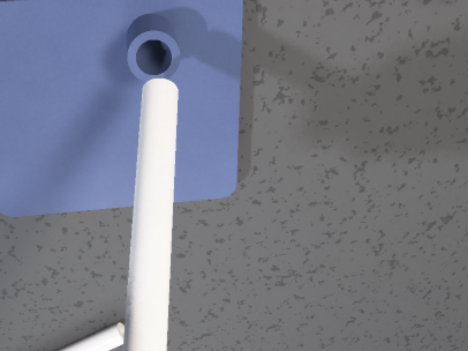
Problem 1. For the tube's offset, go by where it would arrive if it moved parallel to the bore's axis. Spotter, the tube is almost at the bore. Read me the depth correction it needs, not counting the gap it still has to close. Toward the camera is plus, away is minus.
+5 mm
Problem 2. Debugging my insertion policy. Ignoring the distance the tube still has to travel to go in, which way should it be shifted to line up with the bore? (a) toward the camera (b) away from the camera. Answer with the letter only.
a
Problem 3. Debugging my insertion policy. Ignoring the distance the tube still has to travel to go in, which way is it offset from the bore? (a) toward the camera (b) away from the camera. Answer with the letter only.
b
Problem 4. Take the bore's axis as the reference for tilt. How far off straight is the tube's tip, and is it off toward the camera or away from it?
23°, toward the camera
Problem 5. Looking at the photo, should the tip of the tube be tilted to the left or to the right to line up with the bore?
To the left.
